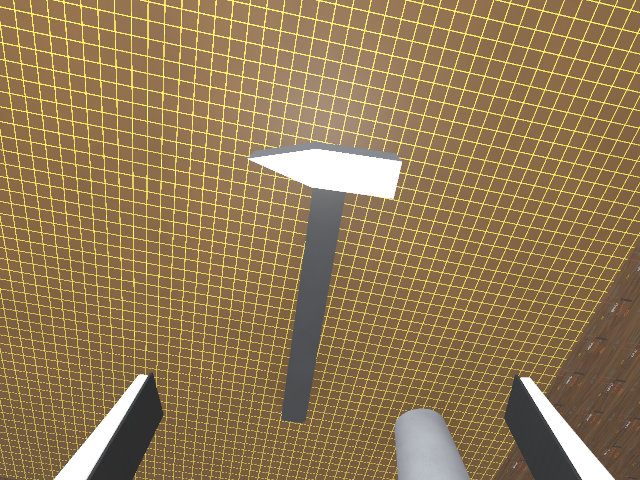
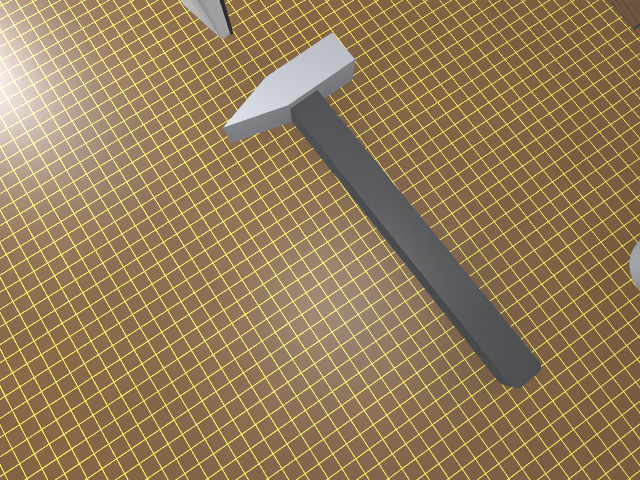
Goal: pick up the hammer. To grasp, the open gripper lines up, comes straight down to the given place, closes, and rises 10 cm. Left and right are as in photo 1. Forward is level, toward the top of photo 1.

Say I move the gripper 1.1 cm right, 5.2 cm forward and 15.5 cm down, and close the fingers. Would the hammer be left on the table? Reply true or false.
true
